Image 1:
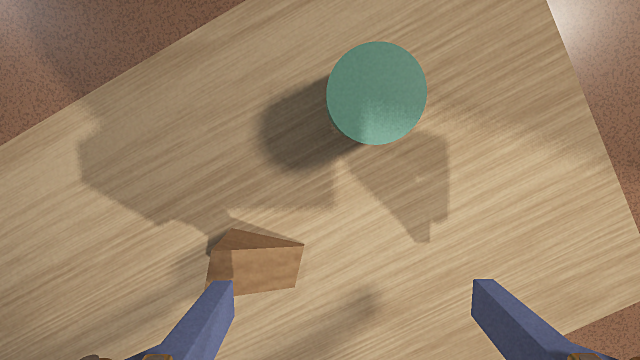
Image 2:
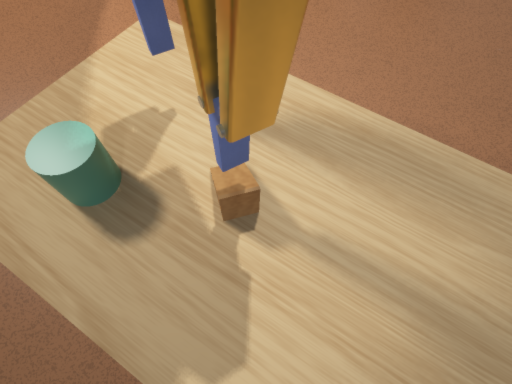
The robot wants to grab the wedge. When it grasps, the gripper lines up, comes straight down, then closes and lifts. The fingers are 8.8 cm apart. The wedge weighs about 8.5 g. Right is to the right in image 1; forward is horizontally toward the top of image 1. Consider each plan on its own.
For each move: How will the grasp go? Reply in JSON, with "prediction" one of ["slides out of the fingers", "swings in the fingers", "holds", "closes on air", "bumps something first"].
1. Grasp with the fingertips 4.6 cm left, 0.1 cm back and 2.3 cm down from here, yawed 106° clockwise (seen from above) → {"prediction": "holds"}
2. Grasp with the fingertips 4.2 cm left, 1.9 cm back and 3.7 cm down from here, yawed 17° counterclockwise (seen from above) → {"prediction": "slides out of the fingers"}
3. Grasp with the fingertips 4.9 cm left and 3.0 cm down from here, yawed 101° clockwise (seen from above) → {"prediction": "holds"}
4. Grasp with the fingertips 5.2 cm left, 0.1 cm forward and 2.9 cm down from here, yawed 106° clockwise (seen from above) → {"prediction": "holds"}
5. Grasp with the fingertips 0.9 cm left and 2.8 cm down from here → {"prediction": "bumps something first"}
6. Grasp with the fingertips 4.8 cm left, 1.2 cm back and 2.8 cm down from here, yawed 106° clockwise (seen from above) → {"prediction": "holds"}
